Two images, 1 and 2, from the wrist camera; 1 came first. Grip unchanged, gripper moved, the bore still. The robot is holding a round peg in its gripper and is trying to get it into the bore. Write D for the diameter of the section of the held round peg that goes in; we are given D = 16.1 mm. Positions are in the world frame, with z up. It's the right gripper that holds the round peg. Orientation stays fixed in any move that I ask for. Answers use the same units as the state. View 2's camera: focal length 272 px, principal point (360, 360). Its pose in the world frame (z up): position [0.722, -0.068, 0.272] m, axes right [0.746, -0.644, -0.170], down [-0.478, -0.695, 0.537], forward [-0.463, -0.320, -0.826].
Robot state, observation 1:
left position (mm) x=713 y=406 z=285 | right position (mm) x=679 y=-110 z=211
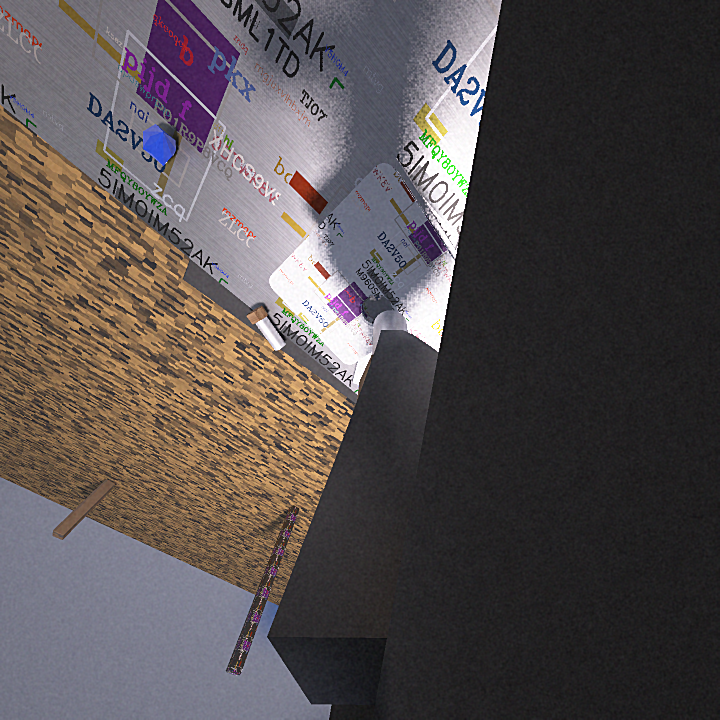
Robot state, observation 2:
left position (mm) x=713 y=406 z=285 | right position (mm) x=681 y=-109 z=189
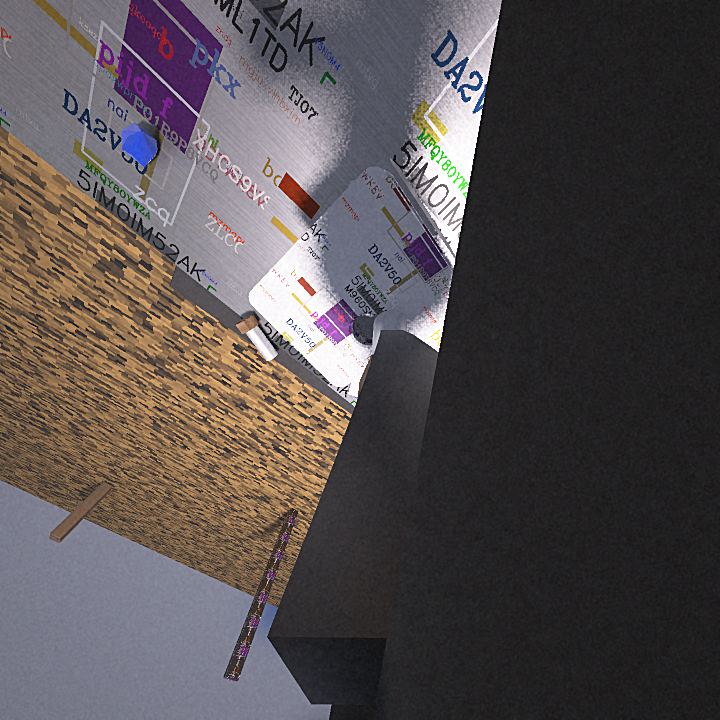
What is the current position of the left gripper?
x=713 y=406 z=285
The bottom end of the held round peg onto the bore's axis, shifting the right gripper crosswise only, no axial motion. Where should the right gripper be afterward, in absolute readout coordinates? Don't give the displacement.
x=670 y=-106 z=189
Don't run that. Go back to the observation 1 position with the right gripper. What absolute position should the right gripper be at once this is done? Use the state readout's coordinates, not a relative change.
x=679 y=-110 z=211
